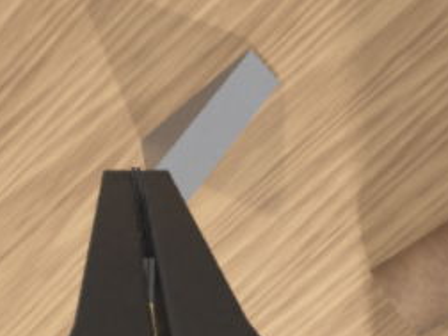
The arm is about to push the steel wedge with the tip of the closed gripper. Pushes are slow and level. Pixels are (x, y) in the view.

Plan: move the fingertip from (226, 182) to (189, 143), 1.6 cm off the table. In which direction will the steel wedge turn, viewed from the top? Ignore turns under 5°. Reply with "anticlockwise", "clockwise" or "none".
clockwise
